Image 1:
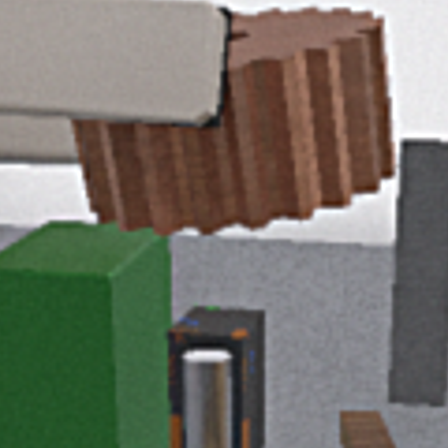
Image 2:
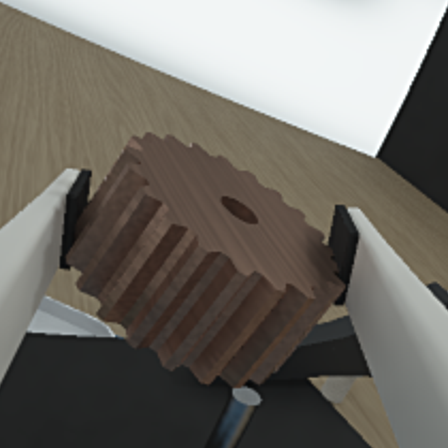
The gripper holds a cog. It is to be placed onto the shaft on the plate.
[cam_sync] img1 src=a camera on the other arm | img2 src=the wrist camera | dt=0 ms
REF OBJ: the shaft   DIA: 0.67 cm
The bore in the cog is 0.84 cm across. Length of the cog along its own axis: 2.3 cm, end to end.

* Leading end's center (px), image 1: [242, 184]
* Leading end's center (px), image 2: [176, 296]
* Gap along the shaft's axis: 22.3 mm
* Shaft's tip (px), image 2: [246, 395]
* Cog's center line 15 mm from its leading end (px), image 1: [229, 89]
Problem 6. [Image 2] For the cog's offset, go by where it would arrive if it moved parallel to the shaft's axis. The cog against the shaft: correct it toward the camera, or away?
away
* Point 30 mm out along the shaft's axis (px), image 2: [299, 285]
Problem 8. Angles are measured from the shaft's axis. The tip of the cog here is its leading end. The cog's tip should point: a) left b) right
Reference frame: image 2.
b
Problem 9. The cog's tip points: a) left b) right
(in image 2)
a
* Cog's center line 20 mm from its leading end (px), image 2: [232, 220]
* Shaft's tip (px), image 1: [207, 355]
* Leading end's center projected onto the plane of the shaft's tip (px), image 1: [244, 323]
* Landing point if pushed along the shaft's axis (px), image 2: [141, 380]
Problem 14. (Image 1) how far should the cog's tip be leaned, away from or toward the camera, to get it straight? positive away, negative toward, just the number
-10°
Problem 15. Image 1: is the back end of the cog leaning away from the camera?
no
